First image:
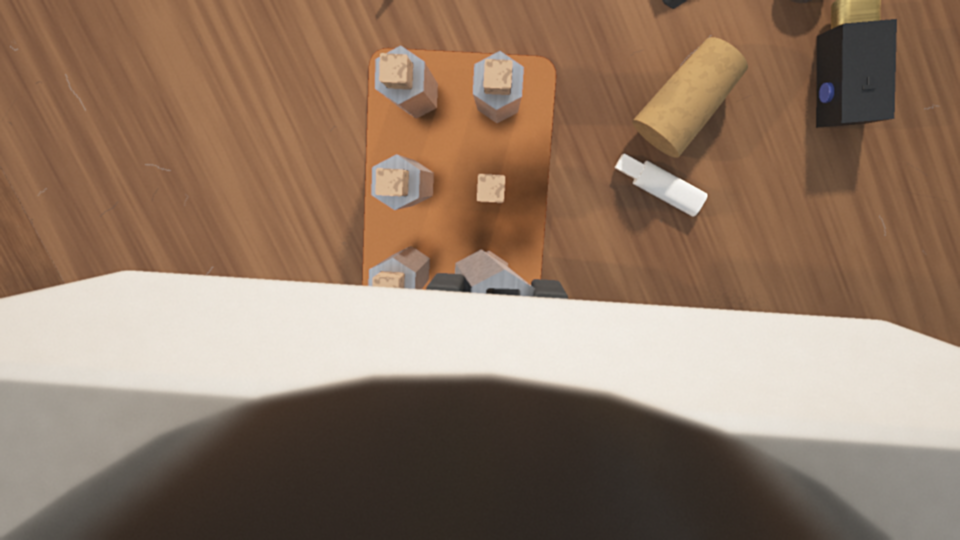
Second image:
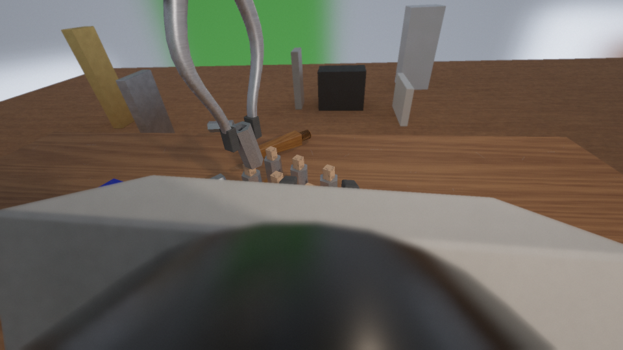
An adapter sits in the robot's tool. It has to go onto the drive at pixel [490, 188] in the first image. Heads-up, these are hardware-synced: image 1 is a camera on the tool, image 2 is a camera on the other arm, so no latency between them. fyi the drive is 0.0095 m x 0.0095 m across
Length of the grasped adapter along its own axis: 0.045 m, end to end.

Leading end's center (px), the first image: (479, 278)
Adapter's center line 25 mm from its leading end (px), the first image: (490, 291)
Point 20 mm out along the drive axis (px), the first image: (489, 188)
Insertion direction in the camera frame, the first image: [0.04, -0.14, 0.99]
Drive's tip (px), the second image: (276, 174)
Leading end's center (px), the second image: (254, 163)
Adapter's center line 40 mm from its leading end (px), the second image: (241, 131)
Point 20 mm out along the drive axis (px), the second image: (273, 157)
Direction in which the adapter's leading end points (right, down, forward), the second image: [0.14, 0.71, 0.69]
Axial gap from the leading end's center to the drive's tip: 2 mm
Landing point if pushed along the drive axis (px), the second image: (254, 164)
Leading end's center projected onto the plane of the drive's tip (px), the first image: (479, 277)
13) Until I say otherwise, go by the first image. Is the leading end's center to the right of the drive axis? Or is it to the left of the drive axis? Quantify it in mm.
Left, 4 mm
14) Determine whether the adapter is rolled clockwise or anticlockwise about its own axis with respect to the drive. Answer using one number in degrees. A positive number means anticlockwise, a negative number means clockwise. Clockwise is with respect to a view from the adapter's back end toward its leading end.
0
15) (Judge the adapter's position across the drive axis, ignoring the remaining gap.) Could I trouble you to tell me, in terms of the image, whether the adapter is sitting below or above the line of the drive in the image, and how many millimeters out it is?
Below, 32 mm
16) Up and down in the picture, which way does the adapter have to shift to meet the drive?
Up
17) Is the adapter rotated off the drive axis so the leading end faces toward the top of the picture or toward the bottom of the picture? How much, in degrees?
Up, 1°
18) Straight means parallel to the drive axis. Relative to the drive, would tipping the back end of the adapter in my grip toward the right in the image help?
No
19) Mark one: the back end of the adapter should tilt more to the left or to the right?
left
